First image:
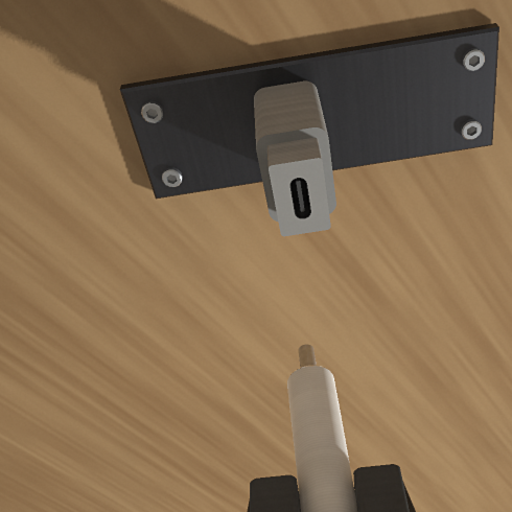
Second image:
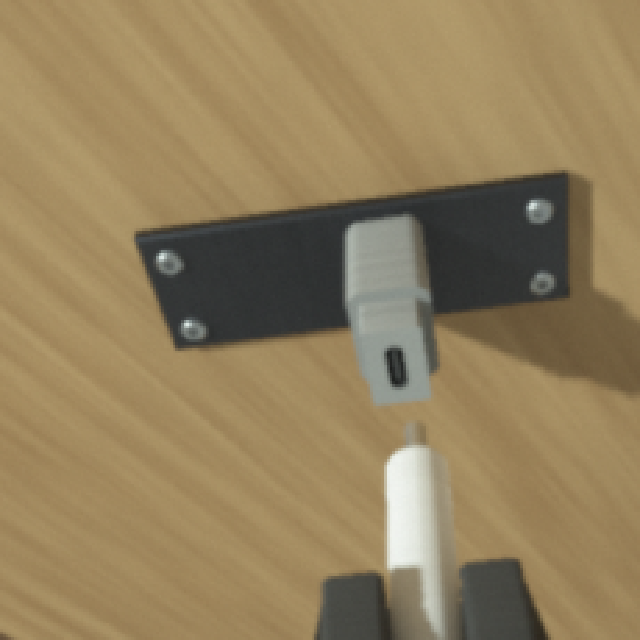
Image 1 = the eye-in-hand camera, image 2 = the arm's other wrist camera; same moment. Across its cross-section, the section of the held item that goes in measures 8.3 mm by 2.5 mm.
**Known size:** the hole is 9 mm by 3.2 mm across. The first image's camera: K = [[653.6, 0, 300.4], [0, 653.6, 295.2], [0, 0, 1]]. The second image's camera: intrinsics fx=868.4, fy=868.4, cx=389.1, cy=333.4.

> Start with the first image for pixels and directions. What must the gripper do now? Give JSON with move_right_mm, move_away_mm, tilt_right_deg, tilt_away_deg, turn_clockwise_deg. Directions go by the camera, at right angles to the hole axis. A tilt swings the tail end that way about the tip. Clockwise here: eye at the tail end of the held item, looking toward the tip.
{"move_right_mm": 2.5, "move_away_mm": -12.4, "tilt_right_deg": -1, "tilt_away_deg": -1, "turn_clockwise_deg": -3}
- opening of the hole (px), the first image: (300, 198)
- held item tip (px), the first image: (307, 361)
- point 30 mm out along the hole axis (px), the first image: (315, 304)
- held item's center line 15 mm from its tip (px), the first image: (318, 435)
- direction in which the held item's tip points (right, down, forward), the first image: [-0.10, -0.65, 0.75]
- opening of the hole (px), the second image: (396, 367)
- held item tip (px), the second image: (416, 443)
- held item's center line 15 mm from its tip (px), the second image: (422, 538)
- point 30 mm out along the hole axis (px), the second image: (406, 512)
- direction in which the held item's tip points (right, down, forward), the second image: [-0.02, -0.61, 0.80]
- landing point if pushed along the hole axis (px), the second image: (404, 304)
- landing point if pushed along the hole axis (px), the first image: (294, 254)
